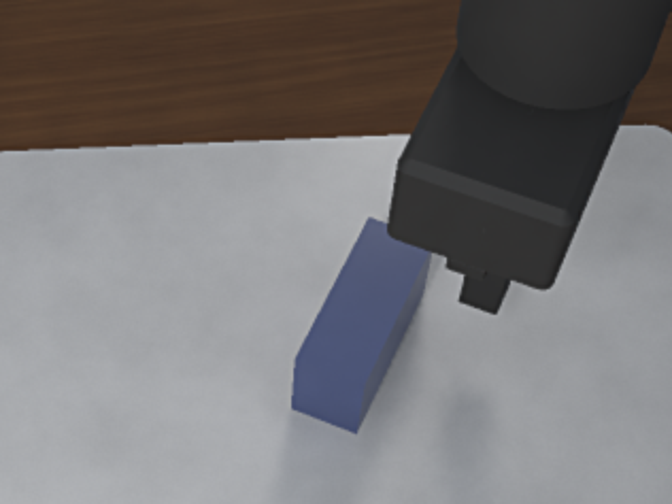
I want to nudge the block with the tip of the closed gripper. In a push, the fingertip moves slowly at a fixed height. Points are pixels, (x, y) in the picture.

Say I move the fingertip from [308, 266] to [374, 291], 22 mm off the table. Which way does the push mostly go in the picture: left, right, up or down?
right

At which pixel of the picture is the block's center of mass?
[362, 324]

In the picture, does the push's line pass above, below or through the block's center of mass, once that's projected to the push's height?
Above it

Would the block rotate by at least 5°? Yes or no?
Yes
